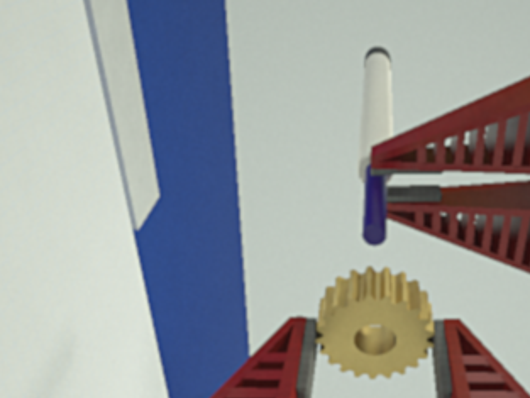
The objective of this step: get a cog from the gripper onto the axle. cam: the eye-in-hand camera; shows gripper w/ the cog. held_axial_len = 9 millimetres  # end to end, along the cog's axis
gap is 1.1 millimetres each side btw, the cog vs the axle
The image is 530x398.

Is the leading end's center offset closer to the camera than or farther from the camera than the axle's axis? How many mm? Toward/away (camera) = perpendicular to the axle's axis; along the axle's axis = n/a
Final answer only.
0.4 mm farther

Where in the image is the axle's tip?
(374, 236)

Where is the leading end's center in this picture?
(375, 311)

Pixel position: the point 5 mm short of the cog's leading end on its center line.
(375, 327)

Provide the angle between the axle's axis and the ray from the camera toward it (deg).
32

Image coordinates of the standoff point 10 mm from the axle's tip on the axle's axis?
(374, 259)

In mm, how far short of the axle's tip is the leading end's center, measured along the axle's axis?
28.9 mm

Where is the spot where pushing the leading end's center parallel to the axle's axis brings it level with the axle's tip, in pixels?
(376, 237)

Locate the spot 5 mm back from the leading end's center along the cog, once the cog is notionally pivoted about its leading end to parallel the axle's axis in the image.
(375, 326)
